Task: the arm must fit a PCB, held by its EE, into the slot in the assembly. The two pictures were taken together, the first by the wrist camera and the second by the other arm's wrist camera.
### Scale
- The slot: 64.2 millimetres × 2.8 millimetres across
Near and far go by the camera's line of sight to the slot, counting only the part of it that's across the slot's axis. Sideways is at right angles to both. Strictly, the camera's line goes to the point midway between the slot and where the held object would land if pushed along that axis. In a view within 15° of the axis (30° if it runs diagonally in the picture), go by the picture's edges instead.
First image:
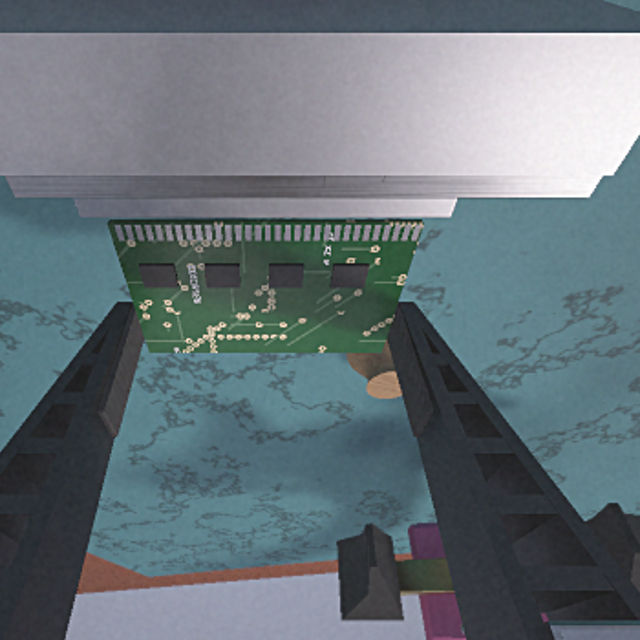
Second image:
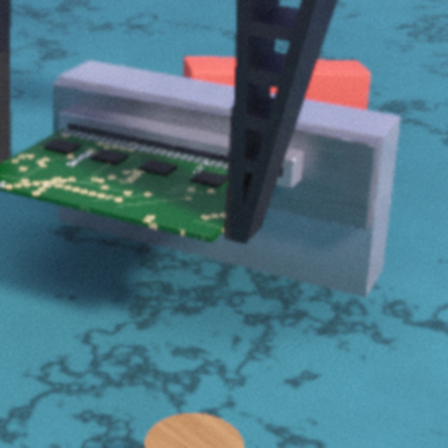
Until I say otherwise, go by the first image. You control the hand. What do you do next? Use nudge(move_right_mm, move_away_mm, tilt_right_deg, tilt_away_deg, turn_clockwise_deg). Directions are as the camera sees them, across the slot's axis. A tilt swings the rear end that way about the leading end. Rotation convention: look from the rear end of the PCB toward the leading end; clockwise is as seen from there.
nudge(0.0, 0.0, 0, 0, 0)
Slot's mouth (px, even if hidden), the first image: [265, 207]
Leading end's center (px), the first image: [265, 220]
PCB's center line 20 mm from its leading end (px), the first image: [265, 295]
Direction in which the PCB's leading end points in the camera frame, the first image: [0.00, -0.68, -0.73]
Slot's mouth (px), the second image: [170, 148]
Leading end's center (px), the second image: [165, 152]
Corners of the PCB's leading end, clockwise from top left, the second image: [66, 128], [273, 172], [272, 178], [66, 134]
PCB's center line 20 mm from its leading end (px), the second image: [129, 178]
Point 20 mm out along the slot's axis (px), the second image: [135, 174]
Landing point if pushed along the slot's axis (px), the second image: [170, 148]
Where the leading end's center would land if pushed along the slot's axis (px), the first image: [265, 207]
